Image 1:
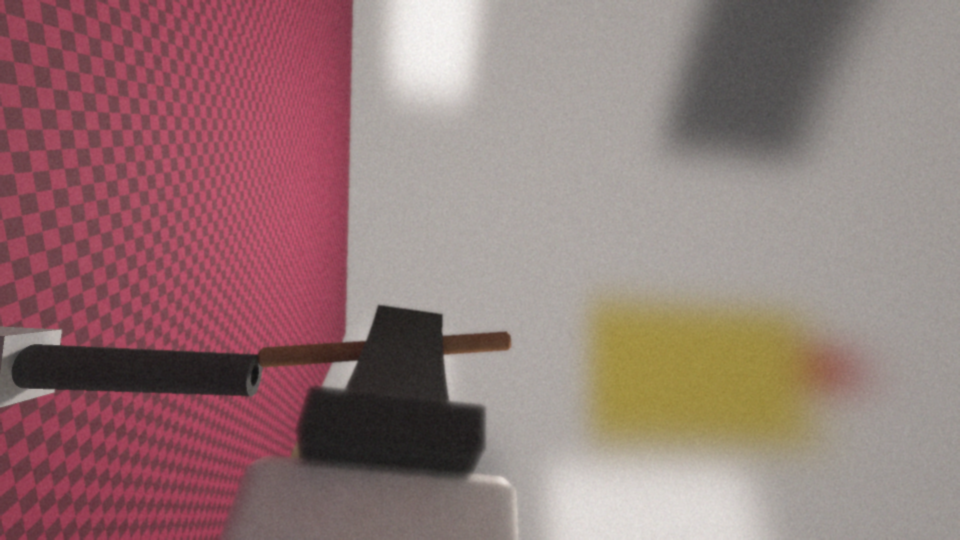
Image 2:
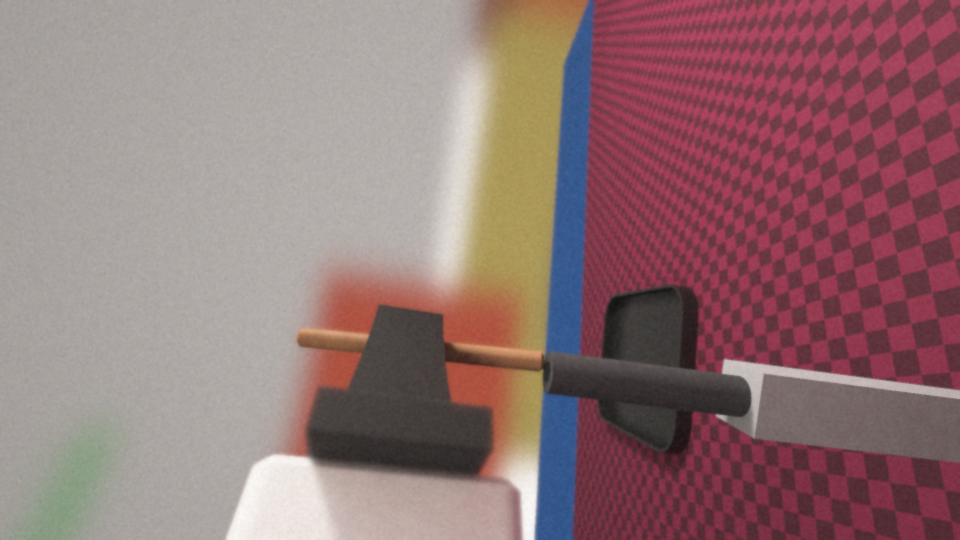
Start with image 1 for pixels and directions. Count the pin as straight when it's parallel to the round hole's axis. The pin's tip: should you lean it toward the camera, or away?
toward
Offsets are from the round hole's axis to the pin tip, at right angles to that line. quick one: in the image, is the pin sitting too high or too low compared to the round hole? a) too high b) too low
a
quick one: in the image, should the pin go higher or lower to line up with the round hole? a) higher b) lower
b
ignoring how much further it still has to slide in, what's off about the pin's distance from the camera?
it's too far
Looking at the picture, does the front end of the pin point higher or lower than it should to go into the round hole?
lower
